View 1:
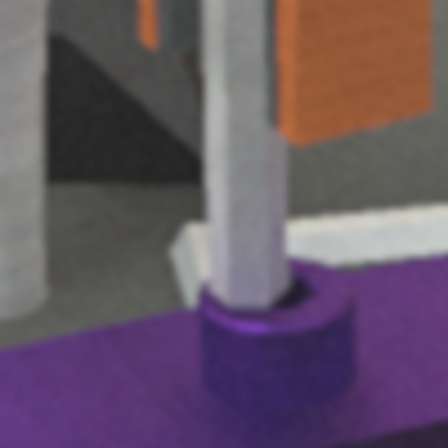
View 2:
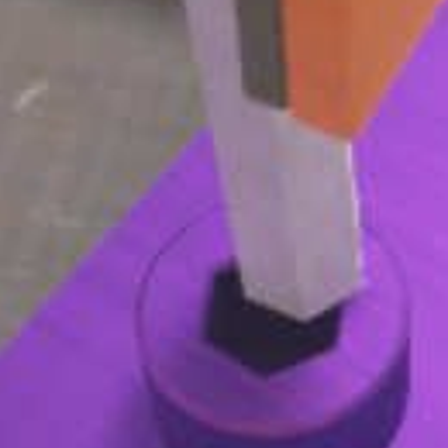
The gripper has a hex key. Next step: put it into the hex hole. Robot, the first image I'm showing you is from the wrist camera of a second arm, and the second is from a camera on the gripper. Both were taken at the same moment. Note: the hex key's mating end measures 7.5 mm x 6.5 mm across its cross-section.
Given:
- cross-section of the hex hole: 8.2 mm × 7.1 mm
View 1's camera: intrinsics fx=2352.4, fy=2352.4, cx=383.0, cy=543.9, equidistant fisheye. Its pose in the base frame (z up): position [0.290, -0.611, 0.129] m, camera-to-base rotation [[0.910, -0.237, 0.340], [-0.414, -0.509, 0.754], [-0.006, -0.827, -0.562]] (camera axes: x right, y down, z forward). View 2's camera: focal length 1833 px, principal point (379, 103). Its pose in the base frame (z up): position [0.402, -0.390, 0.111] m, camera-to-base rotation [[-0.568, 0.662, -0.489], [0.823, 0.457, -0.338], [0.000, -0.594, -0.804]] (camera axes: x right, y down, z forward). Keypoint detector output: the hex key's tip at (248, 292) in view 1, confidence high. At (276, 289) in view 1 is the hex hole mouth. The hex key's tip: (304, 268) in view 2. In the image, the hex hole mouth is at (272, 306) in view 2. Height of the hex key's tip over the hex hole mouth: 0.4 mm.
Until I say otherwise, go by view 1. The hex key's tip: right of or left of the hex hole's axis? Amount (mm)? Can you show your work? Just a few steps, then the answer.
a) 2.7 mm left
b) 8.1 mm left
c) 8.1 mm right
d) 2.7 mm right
Leading end at (248, 292), hex hole at (276, 289)
Gap along the axis ≈ 0.4 mm
Pushed straight in, it lands at (248, 295)
Its miss has a component of 27.9 px left
Scale that way ≈ 10.39 px/mm
Offset = 27.9 / 10.39 = 2.7 mm
=> a

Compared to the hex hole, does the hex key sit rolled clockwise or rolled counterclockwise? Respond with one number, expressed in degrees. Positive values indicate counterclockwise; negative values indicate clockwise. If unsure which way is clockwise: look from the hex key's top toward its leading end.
+8

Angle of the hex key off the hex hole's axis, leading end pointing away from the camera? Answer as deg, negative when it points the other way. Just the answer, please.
+4

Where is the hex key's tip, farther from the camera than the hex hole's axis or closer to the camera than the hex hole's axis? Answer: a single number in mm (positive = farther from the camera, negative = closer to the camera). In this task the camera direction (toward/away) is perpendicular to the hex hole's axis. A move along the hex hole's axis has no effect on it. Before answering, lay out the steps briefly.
View 1: leading end at (248, 292), hex hole at (276, 289)
View 2: leading end at (304, 268), hex hole at (272, 306)
Let g be the gap along the axis, d the offset away from view 1's camera, and s the offset to the right in view 1
s ≈ -2.7 mm
In view 1 it looks -0.1 mm out along the axis: 0.88 g + 0.47 d = -0.1
In view 2 it looks 2.0 mm out along the axis: 0.5 g - 0.76 d - 0.4 s = 2.0
Solving: g = 0.4 mm, d = -1.0 mm
=> -1.0

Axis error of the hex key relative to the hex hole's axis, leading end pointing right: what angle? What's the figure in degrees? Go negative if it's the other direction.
-1
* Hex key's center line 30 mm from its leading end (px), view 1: (245, 7)
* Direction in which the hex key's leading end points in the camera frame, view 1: [-0.02, 0.79, 0.61]
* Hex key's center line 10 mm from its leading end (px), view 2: (287, 161)
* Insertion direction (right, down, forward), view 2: [0.00, 0.59, 0.80]
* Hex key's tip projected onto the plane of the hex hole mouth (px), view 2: (304, 271)

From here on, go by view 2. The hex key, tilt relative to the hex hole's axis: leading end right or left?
Right

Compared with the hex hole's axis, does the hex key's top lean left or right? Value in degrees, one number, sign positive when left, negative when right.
+3
